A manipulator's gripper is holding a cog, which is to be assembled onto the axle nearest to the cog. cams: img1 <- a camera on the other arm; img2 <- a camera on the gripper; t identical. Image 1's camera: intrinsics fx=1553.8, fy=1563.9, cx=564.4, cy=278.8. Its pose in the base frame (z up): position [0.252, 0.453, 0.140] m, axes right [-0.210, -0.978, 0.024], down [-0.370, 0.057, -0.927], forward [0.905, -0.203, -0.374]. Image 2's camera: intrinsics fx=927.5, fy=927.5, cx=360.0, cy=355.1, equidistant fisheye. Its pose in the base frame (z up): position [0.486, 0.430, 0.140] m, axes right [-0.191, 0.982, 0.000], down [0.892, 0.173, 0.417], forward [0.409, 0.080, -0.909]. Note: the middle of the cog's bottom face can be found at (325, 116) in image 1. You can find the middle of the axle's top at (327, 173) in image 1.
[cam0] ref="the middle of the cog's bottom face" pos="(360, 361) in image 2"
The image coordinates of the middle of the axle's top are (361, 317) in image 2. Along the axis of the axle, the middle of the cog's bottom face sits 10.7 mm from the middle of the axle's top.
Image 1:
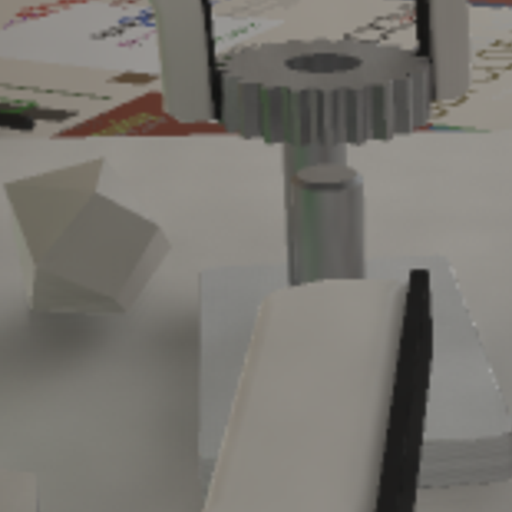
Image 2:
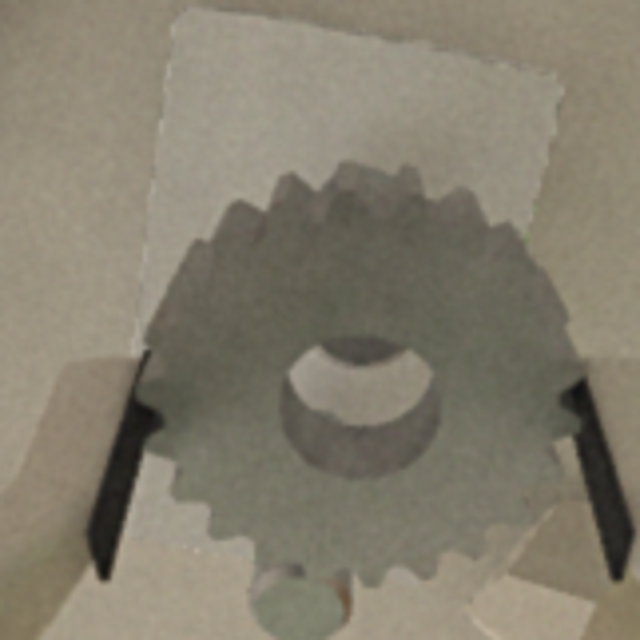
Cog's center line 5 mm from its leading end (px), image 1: (324, 88)
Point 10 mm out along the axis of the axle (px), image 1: (325, 119)
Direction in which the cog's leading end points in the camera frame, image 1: [-0.02, 0.93, 0.37]
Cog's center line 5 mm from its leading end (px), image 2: (360, 386)
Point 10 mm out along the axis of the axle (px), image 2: (361, 358)
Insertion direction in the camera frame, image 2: [0.00, -0.42, 0.91]
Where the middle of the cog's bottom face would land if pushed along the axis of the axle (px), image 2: (360, 317)
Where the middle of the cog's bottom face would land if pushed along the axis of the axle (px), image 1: (327, 173)
